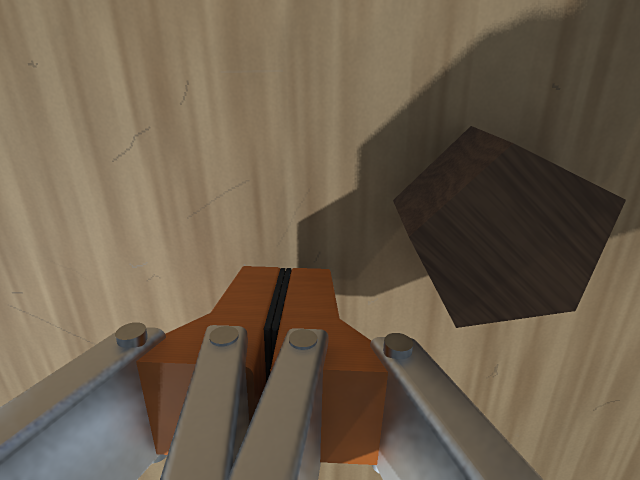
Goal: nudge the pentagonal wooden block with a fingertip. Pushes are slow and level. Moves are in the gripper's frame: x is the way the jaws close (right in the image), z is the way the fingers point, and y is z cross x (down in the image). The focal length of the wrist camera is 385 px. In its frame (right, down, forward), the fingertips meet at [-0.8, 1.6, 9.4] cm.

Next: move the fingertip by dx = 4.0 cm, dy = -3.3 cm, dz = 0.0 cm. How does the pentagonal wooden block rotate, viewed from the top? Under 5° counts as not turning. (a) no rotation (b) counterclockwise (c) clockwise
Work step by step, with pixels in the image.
The push goes from [286, 305] to [475, 178].
In the image, it goes mostly right.
The center of mass is at [492, 227].
The push's line passes above the center of mass.
Pushing right, above the center of mass, turns it clockwise.
Answer: c

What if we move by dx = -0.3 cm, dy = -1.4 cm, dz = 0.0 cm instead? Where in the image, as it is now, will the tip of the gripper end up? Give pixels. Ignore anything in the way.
[274, 255]

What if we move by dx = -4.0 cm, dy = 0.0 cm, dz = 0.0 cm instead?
[125, 299]

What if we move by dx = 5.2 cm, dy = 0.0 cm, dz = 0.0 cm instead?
[501, 312]
